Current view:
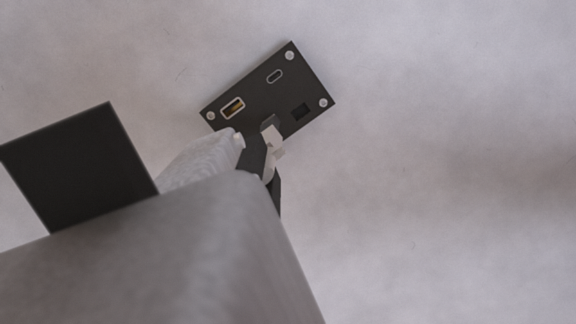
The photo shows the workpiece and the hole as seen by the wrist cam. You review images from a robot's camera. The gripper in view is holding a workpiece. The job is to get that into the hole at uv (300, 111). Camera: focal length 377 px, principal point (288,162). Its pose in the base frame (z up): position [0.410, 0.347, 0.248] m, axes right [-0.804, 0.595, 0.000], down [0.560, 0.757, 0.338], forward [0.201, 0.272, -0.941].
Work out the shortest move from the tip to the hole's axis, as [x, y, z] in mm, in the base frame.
[-17.6, 6.0, 0.0]
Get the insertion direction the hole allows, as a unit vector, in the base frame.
[0.00, 0.00, -1.00]
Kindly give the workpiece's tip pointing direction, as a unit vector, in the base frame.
[0.00, 0.00, -1.00]
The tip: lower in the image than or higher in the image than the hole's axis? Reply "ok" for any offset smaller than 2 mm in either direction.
Lower
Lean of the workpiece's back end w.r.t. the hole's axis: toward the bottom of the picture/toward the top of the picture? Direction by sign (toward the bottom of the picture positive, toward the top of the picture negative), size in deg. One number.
0
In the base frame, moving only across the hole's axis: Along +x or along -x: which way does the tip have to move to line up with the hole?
-x
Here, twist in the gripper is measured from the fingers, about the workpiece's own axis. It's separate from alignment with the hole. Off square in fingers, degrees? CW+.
-15°
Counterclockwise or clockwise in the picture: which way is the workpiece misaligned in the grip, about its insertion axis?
counterclockwise
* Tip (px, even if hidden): (270,121)
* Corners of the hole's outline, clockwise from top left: (290,112), (304,102), (310,111), (296,121)
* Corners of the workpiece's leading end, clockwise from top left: (262,122), (273,113), (278,120), (267,128)
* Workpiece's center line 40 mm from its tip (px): (267,140)
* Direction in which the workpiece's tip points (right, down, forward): [0.00, -0.34, 0.94]
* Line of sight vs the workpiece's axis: 14 degrees
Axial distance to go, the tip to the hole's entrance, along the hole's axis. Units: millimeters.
Can't tell exactly when looking along the axis: about 0 to 14 mm. A side view would settle it.
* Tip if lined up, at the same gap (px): (300,112)
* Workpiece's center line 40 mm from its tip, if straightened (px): (267,140)
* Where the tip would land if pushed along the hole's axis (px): (270,121)
